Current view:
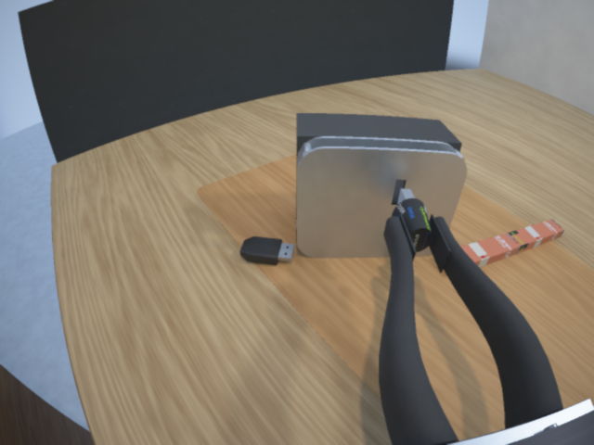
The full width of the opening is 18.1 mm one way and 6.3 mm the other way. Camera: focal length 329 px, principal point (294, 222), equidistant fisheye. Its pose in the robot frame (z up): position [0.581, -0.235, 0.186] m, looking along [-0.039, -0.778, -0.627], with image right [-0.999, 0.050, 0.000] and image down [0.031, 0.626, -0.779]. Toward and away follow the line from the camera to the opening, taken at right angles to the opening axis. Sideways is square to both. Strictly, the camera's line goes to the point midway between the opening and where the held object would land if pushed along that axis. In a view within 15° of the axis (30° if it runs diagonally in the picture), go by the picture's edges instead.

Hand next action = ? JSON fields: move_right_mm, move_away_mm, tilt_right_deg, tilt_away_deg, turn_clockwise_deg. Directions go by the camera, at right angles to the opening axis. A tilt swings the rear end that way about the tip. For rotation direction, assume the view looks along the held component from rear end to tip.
{"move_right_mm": 0.0, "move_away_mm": 0.0, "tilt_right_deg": 0, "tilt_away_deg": 0, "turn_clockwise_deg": 0}
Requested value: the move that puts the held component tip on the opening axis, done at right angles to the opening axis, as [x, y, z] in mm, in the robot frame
[0.0, 0.0, 0.0]
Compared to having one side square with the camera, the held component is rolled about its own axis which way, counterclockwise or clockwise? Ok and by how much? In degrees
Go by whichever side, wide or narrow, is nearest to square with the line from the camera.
31° clockwise
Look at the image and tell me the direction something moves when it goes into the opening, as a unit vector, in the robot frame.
[-0.05, -1.00, 0.00]
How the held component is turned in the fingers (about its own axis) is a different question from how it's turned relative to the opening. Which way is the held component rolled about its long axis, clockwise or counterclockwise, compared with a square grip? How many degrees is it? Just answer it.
0°
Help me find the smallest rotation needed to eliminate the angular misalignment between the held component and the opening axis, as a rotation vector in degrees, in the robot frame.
[0, 0, 0]
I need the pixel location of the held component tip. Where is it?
(402, 200)
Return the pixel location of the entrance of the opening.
(398, 192)
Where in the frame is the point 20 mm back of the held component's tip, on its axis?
(411, 222)
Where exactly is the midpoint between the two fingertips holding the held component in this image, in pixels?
(413, 225)
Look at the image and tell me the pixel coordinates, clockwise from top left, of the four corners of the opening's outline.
(396, 179), (406, 179), (400, 204), (391, 204)
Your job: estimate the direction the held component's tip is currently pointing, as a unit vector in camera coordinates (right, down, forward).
[0.00, -0.63, 0.78]
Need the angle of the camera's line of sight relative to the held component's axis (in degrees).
39
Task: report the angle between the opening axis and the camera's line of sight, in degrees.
37
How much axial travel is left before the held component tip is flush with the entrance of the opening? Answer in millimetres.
8.8 mm
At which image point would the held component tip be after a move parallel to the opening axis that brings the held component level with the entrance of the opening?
(398, 192)
